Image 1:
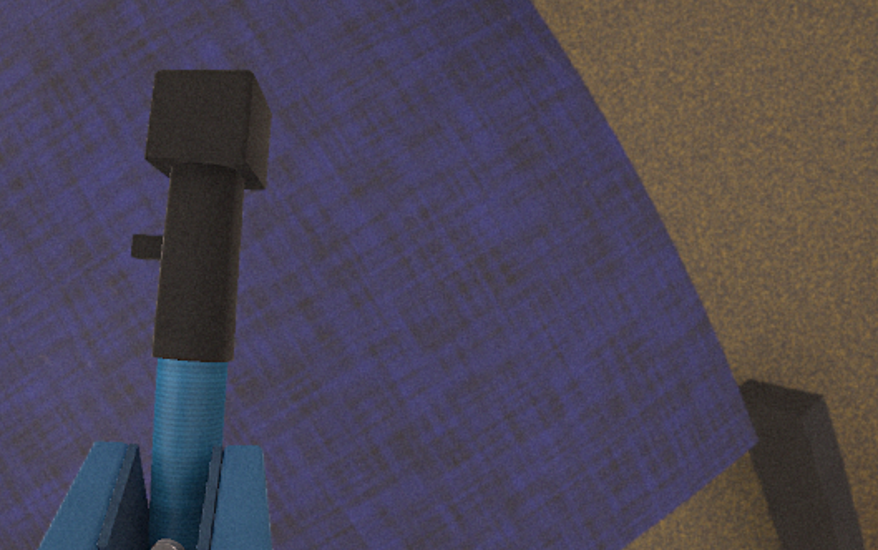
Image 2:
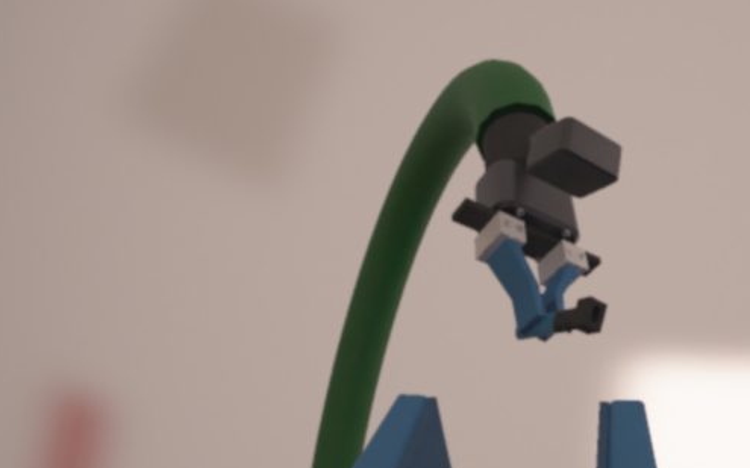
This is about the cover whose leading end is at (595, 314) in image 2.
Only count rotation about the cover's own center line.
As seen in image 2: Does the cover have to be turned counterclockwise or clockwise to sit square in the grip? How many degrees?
Counterclockwise, 6.6°

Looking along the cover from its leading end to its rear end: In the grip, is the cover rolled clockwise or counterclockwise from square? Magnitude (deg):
Clockwise, 6.6°

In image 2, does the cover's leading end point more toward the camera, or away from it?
Toward
